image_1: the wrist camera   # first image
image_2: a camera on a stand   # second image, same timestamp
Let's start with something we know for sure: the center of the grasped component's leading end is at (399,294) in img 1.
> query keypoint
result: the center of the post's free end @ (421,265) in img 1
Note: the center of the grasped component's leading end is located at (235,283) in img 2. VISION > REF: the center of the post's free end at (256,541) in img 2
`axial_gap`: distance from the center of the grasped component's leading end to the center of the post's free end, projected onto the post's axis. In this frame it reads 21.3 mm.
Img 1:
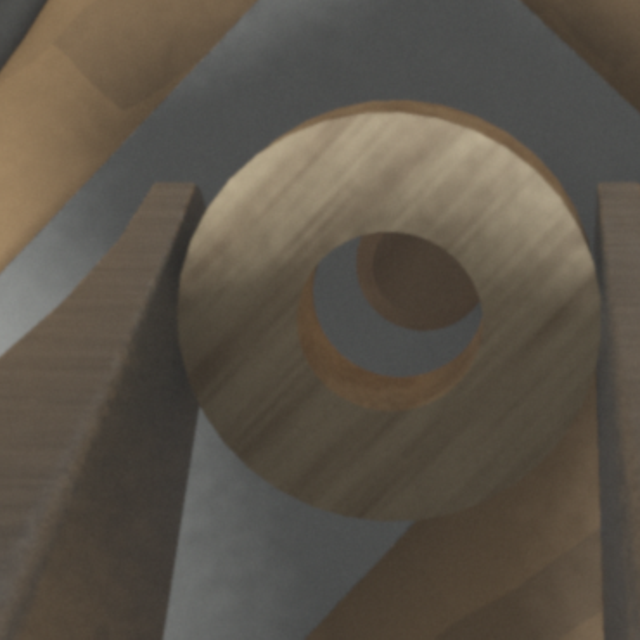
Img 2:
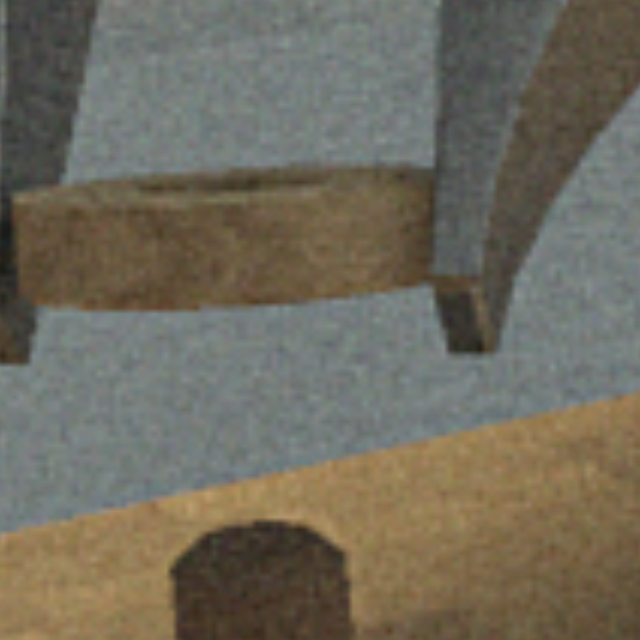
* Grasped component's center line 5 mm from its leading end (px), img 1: (393,312)
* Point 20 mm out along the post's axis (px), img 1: (401,294)
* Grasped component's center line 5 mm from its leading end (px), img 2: (231,219)
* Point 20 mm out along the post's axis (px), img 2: (236,299)
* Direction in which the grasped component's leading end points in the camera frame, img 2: [0.06, 0.98, 0.19]
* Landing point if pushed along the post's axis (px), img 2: (256,542)
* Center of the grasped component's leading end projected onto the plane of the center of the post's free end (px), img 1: (421,264)
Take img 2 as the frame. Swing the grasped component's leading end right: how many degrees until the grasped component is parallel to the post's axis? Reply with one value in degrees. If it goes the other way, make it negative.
1
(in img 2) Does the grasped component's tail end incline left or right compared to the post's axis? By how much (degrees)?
Right, 1 degree
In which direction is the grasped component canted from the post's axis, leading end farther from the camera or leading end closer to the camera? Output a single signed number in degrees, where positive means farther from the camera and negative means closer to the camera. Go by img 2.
-8
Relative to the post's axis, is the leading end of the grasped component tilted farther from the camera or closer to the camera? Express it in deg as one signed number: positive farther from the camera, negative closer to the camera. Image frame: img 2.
-8
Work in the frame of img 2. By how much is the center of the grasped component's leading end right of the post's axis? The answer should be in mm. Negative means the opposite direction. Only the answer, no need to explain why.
0.0
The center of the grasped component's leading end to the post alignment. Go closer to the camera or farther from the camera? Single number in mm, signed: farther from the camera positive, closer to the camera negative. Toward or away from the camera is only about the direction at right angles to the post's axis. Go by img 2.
0.2
